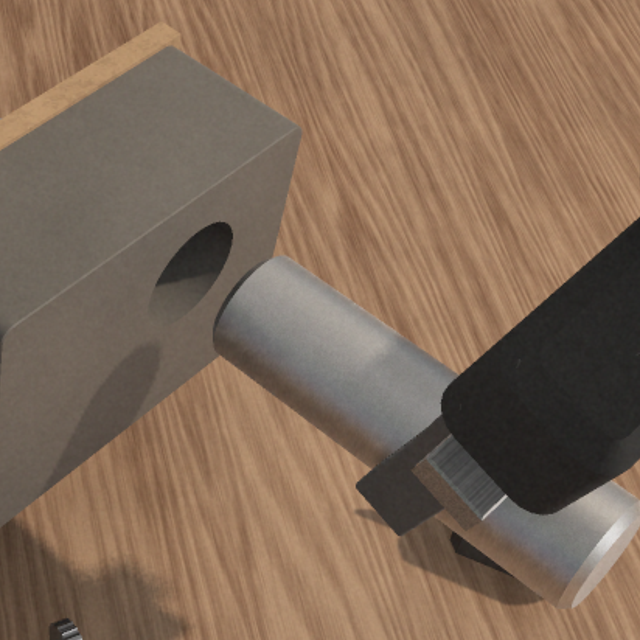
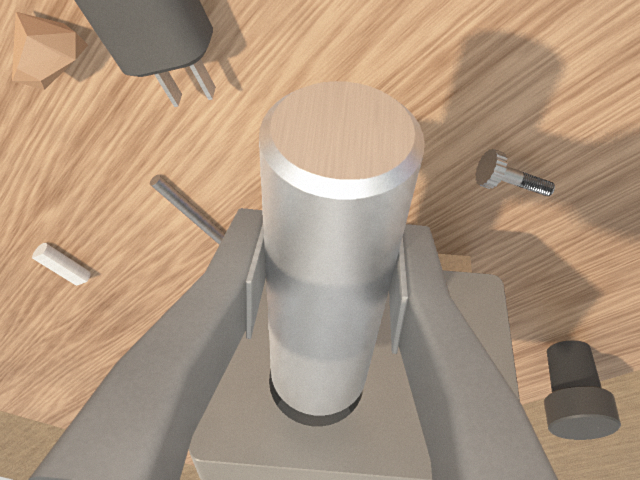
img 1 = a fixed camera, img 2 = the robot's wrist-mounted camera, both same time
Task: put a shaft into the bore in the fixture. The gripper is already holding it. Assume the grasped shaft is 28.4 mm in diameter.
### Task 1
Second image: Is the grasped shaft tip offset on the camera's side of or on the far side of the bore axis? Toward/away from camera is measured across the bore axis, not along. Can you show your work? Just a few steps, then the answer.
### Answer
The second image: leading end at [318, 371], bore at [316, 379]
The first image: leading end at [246, 300], bore at [190, 275]
Let g be the gap along the axis, d the offset away from the second image's camera, and s the offset to the right in the second image
s ≈ 0.4 mm
In the second image it looks 2.4 mm out along the axis: 0.41 g + 0.91 d = 2.4
In the first image it looks 14.2 mm out along the axis: 0.92 g + 0.3 d - 0.24 s = 14.2
Solving: g = 17.2 mm, d = -5.1 mm
So: Camera's side

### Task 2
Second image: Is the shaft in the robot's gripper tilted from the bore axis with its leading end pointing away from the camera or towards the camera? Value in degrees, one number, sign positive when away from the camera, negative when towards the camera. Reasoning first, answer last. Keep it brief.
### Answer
If it were straight, the shaft would be seen about 25° from end-on
It's seen about 25° from end-on
Its tail end leans 25 - 25 = 0°
So: 0
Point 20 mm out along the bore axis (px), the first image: [253, 320]
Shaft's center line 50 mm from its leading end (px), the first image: [420, 425]
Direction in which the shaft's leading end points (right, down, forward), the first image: [-0.68, -0.53, 0.51]
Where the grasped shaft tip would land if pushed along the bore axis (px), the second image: [316, 394]
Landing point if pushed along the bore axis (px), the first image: [192, 261]
